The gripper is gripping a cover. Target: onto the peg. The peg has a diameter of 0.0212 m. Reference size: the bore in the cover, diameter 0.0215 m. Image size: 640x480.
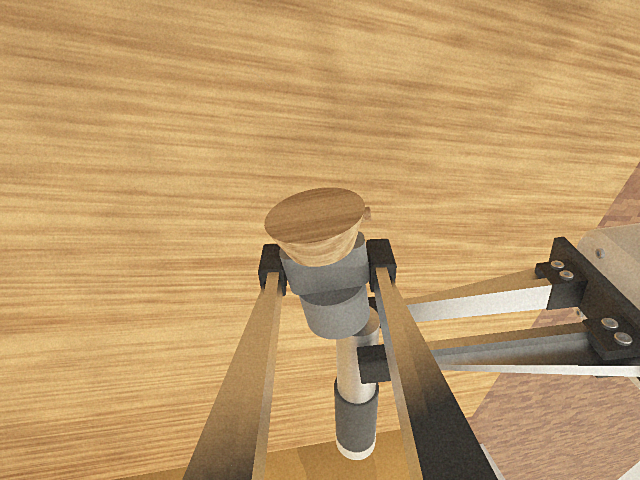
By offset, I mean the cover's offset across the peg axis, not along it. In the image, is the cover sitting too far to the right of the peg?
No
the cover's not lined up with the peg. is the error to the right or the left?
to the left
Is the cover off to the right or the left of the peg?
It's off to the left.
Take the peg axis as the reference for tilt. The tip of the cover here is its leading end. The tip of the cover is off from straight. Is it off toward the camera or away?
away
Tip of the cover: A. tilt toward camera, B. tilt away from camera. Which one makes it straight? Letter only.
A
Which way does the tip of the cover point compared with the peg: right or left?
Right
